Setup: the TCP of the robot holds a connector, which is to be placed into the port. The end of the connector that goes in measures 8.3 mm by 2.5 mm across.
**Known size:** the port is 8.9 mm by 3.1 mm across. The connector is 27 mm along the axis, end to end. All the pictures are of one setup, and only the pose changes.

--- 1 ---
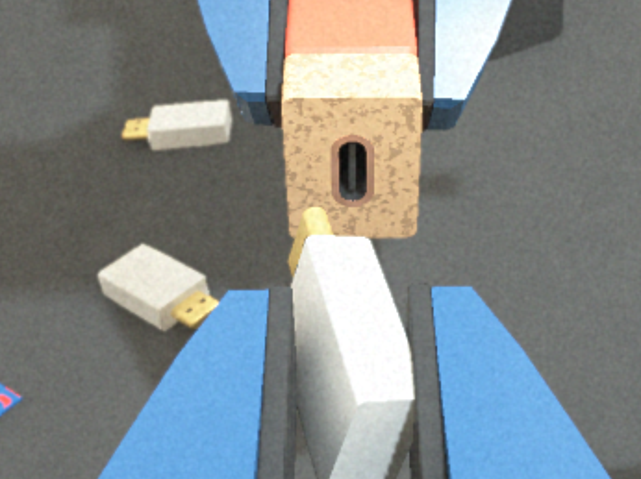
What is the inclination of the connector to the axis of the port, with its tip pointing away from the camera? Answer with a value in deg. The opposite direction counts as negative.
+3
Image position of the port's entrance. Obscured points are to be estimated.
(352, 171)
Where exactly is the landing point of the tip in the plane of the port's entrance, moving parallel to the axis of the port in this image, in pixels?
(308, 162)
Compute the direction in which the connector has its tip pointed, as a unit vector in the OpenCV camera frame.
[-0.26, -0.60, 0.76]
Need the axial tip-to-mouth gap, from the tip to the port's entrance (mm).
11.7 mm

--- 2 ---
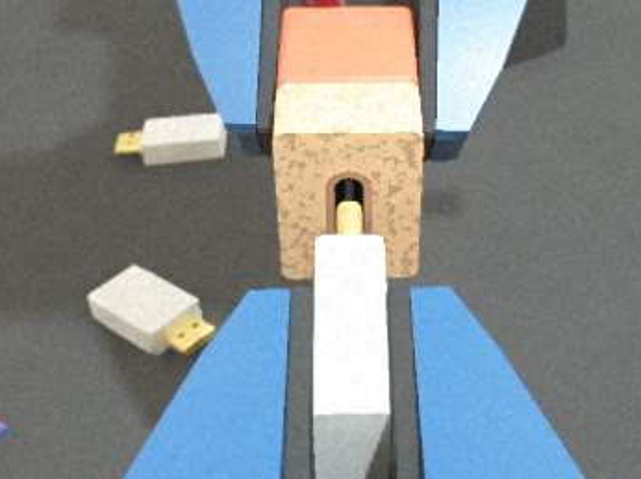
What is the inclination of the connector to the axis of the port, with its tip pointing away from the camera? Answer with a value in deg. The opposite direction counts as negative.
0
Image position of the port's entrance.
(349, 209)
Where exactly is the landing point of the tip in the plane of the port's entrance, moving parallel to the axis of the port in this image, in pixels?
(349, 209)
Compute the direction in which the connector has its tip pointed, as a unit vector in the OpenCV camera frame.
[-0.03, -0.65, 0.76]
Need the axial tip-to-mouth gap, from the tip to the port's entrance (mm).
3.0 mm

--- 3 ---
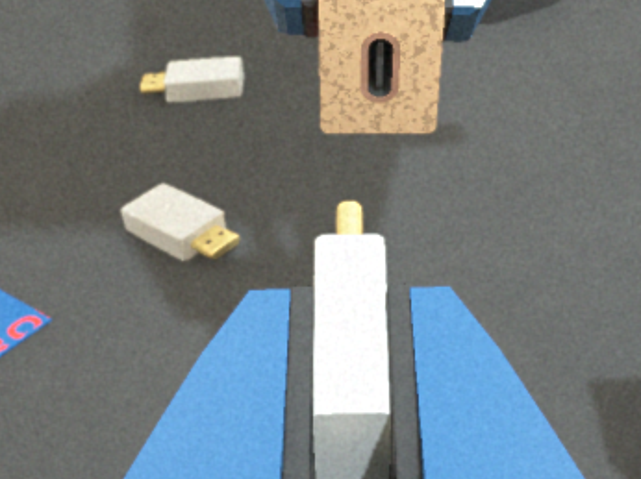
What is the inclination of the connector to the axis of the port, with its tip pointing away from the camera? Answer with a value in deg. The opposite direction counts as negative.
0
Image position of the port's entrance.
(380, 68)
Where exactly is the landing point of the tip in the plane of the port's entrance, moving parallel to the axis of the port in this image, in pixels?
(347, 64)
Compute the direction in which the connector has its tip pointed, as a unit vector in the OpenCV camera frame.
[-0.03, -0.65, 0.76]
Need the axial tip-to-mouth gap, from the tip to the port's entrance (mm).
29.1 mm

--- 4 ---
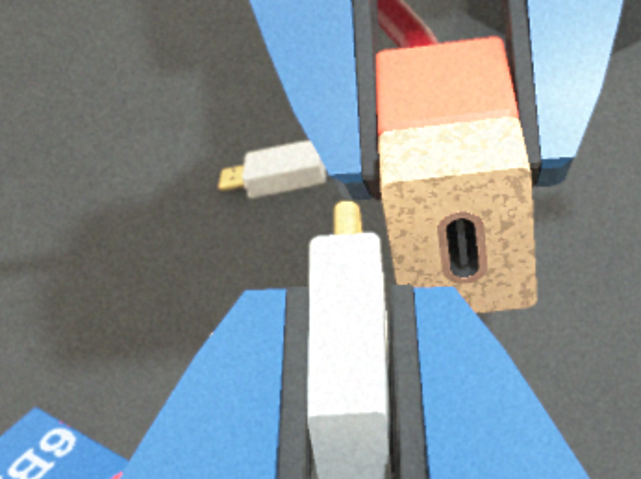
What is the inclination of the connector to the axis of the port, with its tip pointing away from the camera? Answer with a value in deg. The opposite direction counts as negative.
0
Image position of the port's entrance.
(462, 248)
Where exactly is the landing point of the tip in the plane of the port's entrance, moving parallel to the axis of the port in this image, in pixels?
(349, 228)
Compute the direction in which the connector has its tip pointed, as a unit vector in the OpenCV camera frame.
[-0.03, -0.65, 0.76]
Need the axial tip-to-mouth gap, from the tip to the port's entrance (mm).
0.2 mm

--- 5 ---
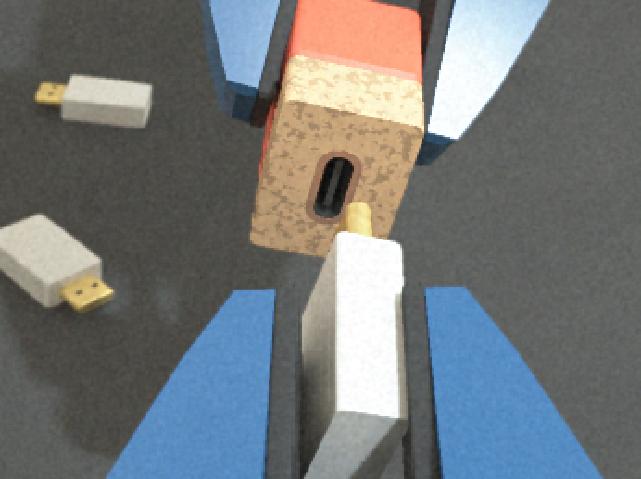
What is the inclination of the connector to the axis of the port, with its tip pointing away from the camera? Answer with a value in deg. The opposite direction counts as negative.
-1
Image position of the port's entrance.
(333, 188)
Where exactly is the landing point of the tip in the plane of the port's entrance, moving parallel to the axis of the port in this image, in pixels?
(351, 186)
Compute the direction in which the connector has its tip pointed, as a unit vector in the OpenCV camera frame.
[-0.03, -0.65, 0.76]
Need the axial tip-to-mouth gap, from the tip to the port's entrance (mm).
6.7 mm

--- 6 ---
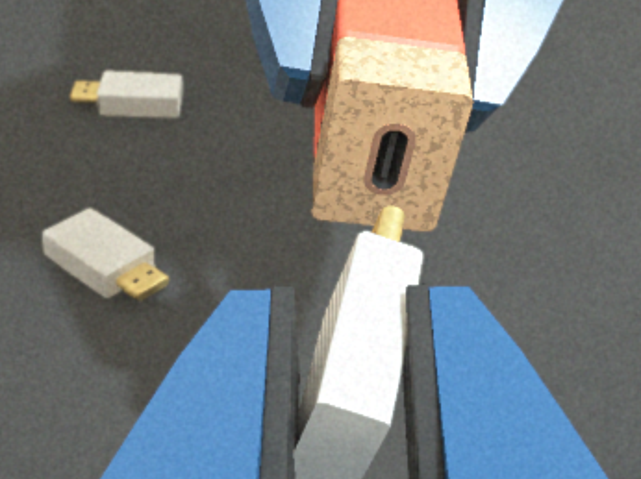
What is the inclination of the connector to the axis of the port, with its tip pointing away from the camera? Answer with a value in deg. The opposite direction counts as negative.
+2
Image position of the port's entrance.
(389, 160)
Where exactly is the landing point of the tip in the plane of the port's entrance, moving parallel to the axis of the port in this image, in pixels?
(379, 149)
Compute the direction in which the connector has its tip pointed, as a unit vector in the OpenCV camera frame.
[0.15, -0.62, 0.77]
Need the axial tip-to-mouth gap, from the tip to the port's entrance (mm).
13.5 mm

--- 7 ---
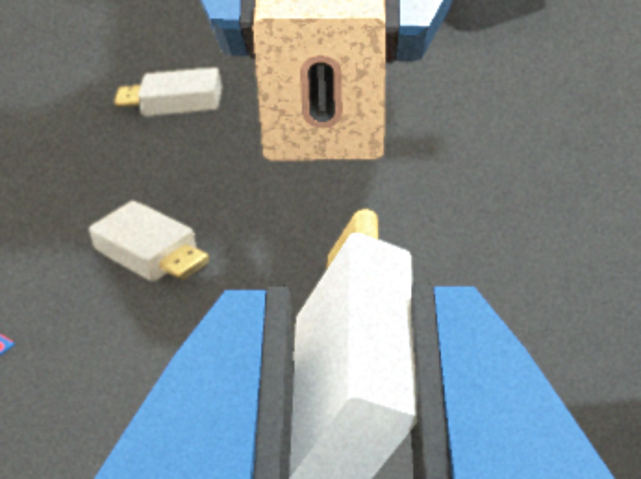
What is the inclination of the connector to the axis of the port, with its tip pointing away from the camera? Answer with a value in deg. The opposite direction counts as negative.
+4
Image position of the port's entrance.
(321, 92)
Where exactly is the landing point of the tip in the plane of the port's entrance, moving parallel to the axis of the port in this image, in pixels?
(350, 102)
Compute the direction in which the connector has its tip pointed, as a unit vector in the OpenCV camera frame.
[-0.02, -0.59, 0.81]
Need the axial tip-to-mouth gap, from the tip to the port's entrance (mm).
22.8 mm

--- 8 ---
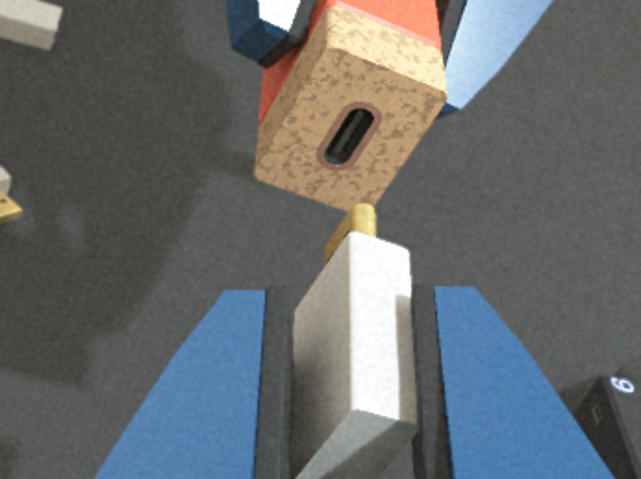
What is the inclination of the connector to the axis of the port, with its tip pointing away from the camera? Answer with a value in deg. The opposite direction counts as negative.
0
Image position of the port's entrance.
(348, 136)
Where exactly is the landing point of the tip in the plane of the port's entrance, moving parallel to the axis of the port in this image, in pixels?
(348, 137)
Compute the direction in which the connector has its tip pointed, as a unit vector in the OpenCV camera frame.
[-0.03, -0.65, 0.76]
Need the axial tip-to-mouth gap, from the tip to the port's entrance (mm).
14.8 mm
